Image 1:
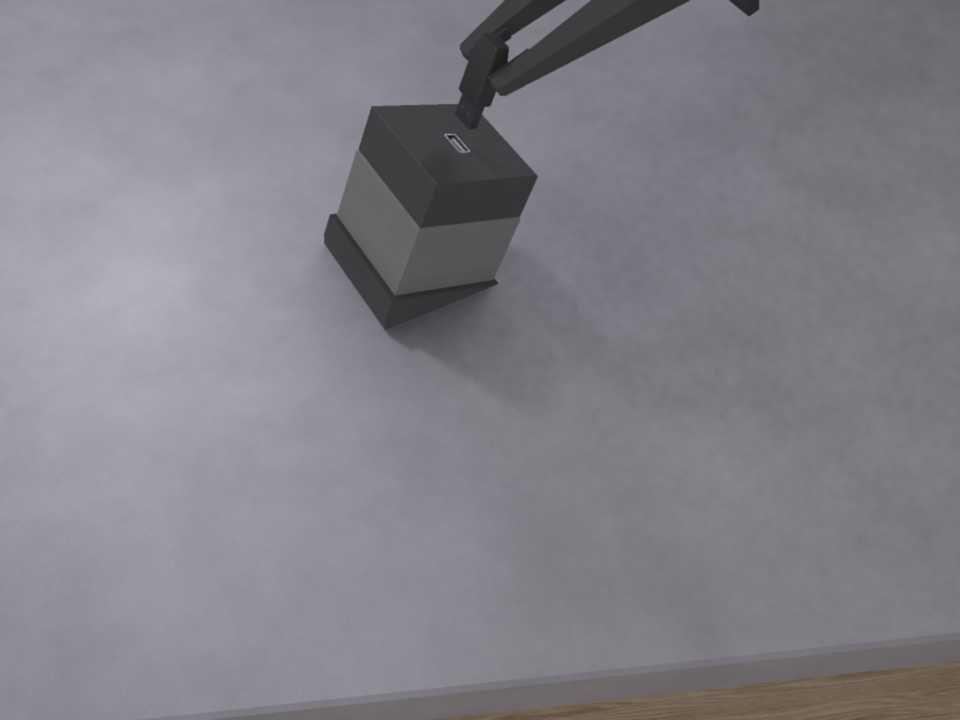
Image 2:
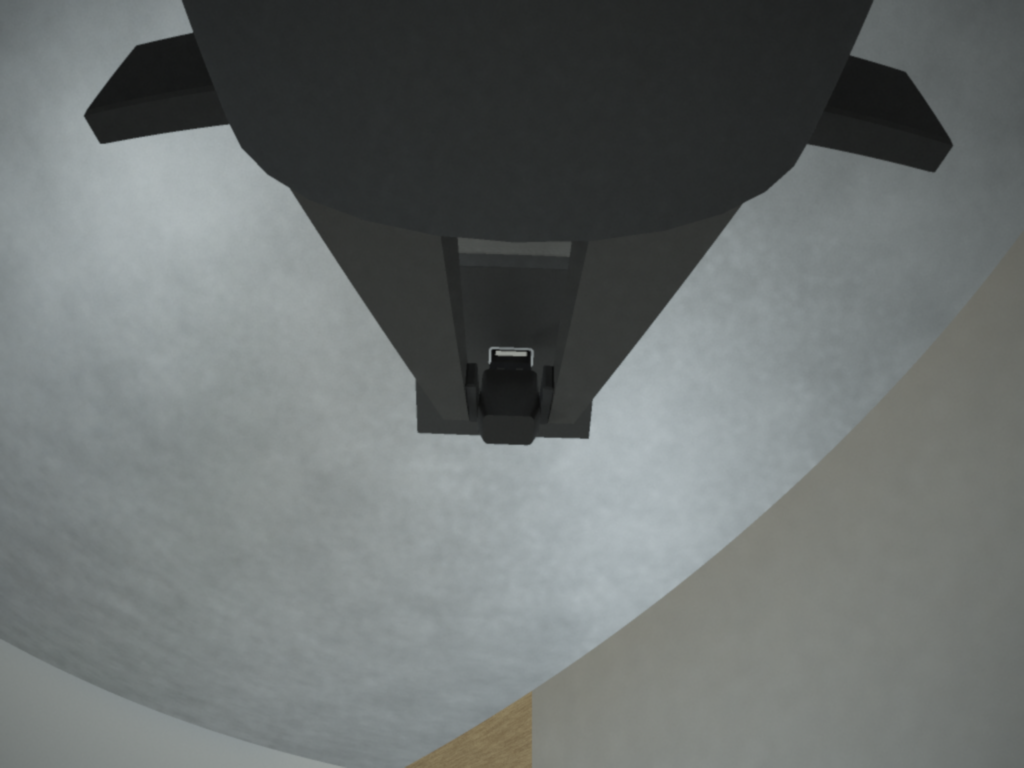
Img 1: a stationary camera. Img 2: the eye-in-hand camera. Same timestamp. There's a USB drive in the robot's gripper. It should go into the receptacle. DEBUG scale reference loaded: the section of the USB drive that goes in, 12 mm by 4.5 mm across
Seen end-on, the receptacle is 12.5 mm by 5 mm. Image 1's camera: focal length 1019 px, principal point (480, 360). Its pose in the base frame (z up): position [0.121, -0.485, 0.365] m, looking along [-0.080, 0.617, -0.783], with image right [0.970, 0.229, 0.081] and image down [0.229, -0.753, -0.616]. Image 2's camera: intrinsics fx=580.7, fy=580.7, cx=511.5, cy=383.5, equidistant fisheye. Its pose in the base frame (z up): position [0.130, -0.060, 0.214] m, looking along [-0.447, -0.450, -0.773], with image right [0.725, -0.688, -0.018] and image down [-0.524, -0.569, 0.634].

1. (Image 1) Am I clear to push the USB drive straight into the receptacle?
Yes. It's lined up and straight, so guide it straight in.
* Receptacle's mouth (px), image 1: (457, 143)
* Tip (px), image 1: (465, 121)
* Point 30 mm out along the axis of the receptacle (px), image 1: (479, 84)
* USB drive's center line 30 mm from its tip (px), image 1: (488, 60)
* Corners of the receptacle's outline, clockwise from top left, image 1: (445, 135), (454, 134), (468, 151), (459, 151)
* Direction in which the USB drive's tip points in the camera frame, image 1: [-0.33, 0.70, 0.64]
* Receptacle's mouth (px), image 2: (511, 357)
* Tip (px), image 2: (510, 369)
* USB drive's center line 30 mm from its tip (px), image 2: (508, 413)
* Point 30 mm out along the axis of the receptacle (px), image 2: (509, 395)
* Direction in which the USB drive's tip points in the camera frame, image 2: [0.01, -0.38, 0.93]
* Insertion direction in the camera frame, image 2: [0.01, -0.38, 0.93]
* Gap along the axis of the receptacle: 11 mm
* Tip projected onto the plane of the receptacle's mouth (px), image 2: (510, 356)
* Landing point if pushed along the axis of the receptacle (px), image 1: (457, 143)
